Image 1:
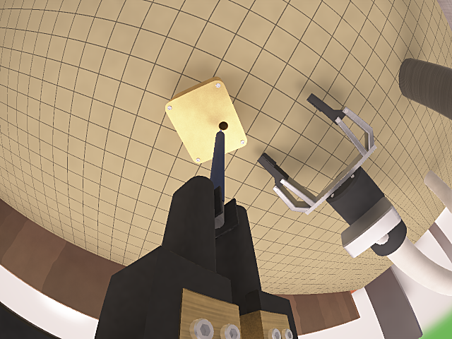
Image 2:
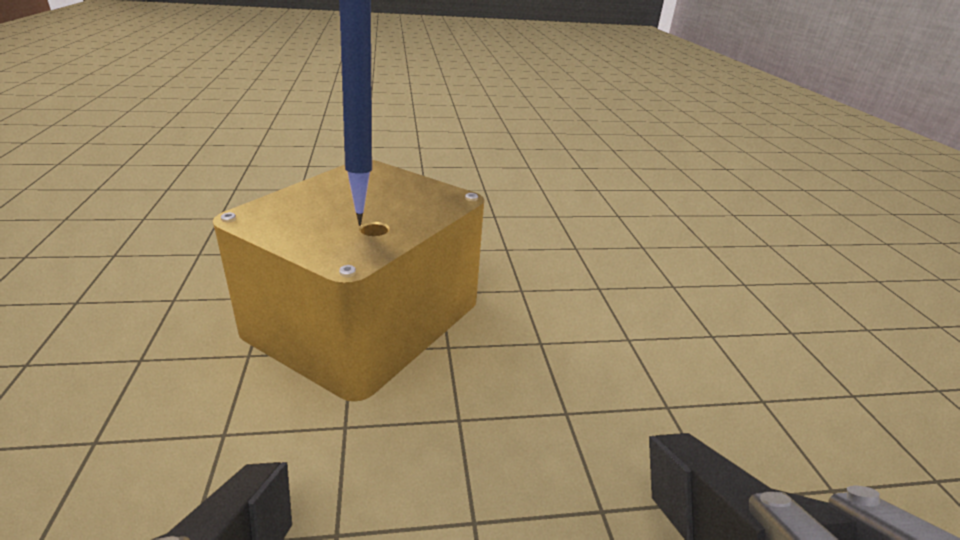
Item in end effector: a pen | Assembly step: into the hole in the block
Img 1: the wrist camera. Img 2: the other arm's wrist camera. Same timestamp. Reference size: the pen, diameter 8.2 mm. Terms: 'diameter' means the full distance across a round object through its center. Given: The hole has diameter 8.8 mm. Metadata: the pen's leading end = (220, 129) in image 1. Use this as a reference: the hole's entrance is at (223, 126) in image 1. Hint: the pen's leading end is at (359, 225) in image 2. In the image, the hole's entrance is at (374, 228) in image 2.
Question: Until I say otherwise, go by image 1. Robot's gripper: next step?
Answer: Tilt the pen's rear end 3 deg to the right and 4 deg further from the camera, pivoting on its leading end. Shift the pen 3.3 mm to the right and 3.3 mm nearer to the camera. Then push it straight in.
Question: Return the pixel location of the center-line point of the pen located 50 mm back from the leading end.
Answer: (219, 148)
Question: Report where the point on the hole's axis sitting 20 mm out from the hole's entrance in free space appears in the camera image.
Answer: (224, 133)
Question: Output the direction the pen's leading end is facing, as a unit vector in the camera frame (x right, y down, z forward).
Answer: [0.04, -0.46, 0.89]
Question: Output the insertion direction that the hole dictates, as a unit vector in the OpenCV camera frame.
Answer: [-0.03, -0.52, 0.86]
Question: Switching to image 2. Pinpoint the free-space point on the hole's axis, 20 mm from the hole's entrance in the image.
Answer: (371, 170)
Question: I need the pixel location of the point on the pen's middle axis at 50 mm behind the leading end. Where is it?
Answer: (356, 59)
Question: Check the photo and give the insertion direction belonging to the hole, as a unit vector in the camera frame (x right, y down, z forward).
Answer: [-0.06, 0.84, 0.55]
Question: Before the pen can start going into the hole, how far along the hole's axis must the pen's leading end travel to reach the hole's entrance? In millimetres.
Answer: 0.9 mm
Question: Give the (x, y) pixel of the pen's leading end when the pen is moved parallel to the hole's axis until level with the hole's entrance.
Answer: (359, 227)
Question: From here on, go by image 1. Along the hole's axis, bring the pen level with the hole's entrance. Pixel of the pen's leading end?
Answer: (220, 129)
